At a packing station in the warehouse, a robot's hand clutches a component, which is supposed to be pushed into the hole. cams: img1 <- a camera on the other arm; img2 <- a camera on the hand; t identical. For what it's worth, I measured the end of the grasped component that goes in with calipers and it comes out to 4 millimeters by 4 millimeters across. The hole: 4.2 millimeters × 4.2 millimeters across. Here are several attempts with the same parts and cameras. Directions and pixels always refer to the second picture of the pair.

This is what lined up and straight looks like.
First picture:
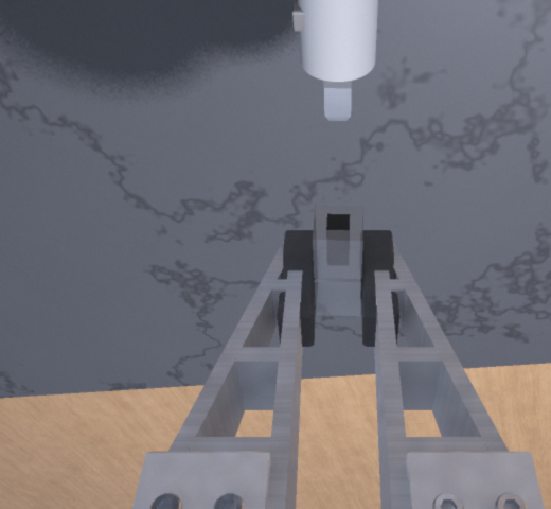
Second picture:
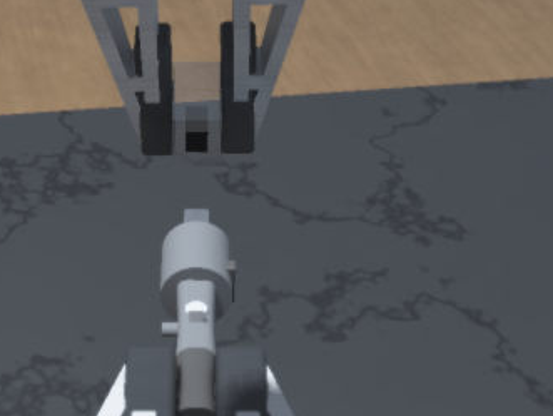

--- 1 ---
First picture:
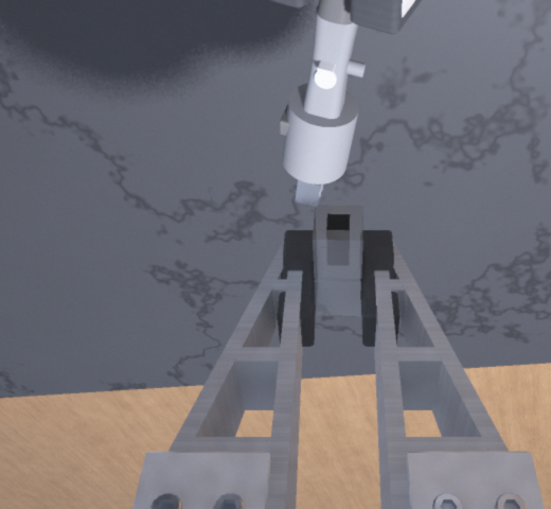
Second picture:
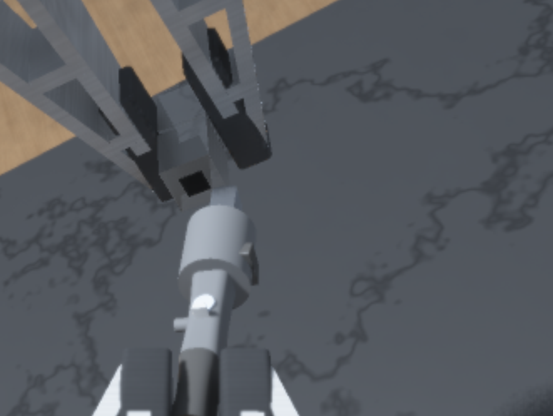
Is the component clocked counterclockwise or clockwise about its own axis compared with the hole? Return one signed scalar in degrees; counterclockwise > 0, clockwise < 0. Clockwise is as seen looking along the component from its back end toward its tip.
-10
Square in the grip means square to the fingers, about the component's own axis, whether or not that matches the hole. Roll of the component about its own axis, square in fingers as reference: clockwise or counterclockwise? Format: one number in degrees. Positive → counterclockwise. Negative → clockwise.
14
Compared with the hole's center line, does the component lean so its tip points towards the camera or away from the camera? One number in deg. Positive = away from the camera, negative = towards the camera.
-1
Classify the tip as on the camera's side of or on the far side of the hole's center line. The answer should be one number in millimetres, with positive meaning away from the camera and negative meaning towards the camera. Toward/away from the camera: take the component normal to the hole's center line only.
-1
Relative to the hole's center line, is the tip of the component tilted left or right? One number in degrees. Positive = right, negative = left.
9
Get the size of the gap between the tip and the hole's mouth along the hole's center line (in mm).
5 mm

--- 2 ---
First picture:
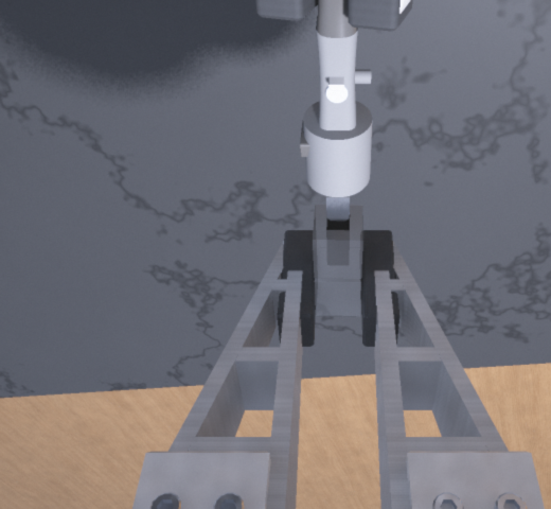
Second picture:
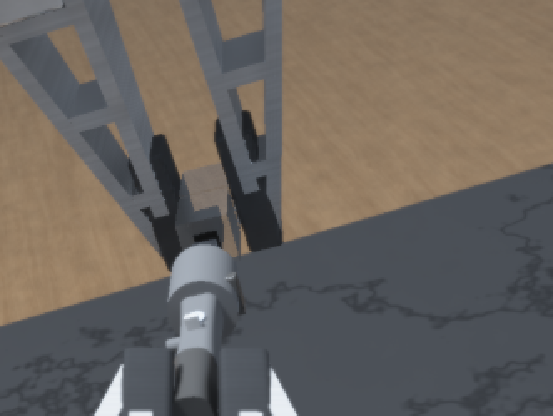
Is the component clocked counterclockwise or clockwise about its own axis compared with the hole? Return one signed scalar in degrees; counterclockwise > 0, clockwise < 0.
0
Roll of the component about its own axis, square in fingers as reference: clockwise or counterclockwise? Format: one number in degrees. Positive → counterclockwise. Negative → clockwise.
16
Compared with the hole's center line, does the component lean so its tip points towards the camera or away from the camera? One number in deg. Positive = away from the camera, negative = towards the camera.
0
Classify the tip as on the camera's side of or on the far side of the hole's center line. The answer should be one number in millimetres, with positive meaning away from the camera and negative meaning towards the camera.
0
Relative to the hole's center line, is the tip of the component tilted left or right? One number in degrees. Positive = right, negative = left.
0
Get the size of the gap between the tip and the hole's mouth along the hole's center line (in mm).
2 mm

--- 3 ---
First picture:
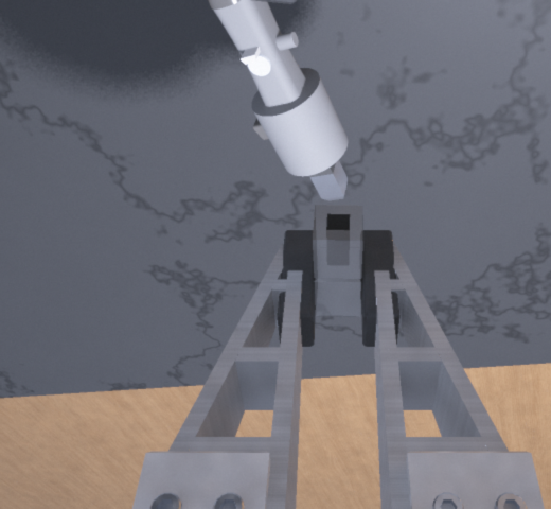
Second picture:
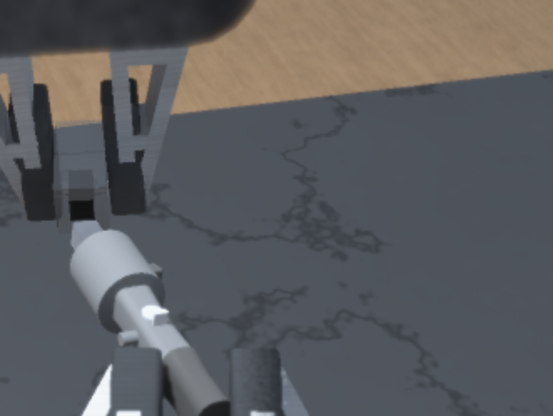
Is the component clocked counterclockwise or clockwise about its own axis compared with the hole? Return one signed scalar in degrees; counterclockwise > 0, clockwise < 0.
-9
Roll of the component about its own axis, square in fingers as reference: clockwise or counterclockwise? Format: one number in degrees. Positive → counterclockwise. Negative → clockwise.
-9
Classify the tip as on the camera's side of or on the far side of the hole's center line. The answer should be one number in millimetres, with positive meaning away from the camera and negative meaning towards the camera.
-3
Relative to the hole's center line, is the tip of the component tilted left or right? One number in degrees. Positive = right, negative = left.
-21
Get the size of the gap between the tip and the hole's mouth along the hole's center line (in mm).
10 mm
